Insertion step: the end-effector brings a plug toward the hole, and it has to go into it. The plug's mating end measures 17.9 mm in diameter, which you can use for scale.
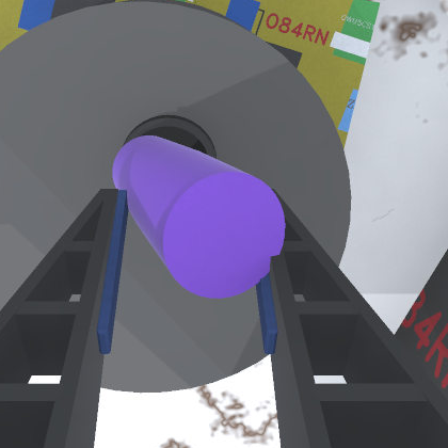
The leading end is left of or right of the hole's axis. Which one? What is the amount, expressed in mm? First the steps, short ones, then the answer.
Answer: Leading end at (147,170), hole at (168,166)
Gap along the axis ≈ 3.6 mm
Pushed straight in, it lands at (148,165)
Its miss has a component of 19.3 px left
Scale that way ≈ 4.53 px/mm
Offset = 19.3 / 4.53 = 4.3 mm
=> 4.3 mm left
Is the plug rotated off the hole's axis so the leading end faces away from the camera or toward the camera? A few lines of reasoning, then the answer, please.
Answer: Leading end at (147,170)
30 mm back along its center line: (193,209)
If it were straight, that would be at (135,225)
The difference has a component of 21.4 px toward the camera
At about 5.63 px/mm, that's 21.4 / 5.63 = 3.8 mm
Its tail end leans asin(3.8 / 30) = 7° that way, so its leading end points away from the camera
=> away
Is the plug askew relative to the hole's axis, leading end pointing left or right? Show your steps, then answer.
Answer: Leading end at (147,170)
30 mm back along its center line: (193,209)
If it were straight, that would be at (135,225)
The difference has a component of 55.1 px right
At about 6.03 px/mm, that's 55.1 / 6.03 = 9.1 mm
Its tail end leans asin(9.1 / 30) = 18° that way, so its leading end points left
=> left
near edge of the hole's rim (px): (174,126)
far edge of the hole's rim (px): (161,204)
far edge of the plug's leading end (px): (143,205)
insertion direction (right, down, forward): [0.00, -0.27, 0.96]
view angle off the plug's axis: 20°
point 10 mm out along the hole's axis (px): (166,181)
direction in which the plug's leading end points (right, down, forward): [-0.32, -0.18, 0.93]
